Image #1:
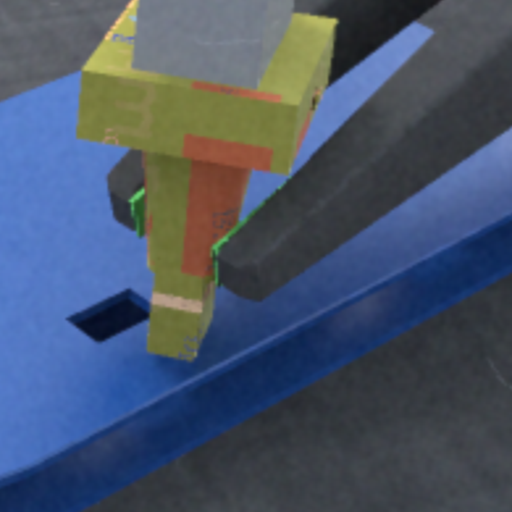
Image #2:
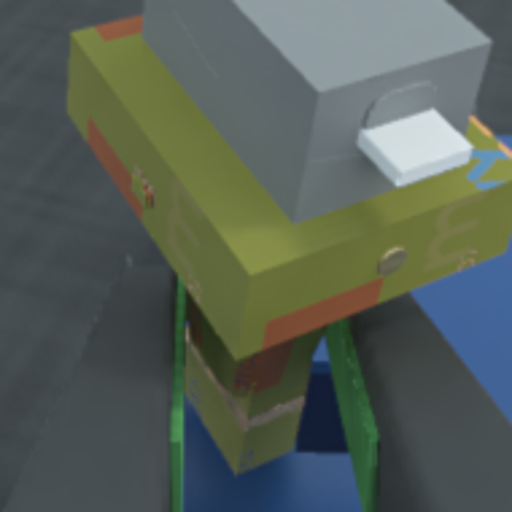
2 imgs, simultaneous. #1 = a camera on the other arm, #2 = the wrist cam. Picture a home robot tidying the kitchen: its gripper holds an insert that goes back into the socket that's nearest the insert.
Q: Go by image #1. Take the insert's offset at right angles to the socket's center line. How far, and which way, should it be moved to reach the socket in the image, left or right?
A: 10 mm left
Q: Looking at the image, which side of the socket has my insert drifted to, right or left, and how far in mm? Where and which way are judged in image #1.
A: Right, 10 mm
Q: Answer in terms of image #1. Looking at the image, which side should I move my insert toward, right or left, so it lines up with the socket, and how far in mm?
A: Left, 10 mm
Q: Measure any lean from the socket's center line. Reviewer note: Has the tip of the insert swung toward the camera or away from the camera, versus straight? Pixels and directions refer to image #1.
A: The tip has swung 7° toward the camera.
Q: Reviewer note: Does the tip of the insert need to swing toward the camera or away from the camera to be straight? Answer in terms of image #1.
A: The tip needs to swing 7° away from the camera.
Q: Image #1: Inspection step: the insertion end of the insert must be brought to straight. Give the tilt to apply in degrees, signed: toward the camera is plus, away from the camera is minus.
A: -7°
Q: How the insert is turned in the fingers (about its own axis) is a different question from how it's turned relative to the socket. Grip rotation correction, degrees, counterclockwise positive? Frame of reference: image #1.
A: -29°
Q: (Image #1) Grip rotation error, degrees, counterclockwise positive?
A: +29°
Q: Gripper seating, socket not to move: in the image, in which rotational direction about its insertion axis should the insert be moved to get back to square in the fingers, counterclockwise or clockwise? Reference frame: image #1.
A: Clockwise
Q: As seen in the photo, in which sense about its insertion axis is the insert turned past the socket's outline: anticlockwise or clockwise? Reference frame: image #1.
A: anticlockwise
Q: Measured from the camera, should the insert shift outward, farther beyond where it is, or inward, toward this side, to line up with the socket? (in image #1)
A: Outward
